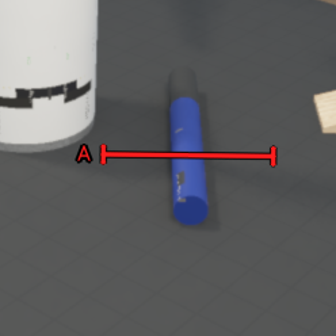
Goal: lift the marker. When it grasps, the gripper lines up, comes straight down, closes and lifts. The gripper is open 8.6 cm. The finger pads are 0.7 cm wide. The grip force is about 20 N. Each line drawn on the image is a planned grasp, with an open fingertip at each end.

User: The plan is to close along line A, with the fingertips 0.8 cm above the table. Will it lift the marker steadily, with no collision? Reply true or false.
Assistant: true
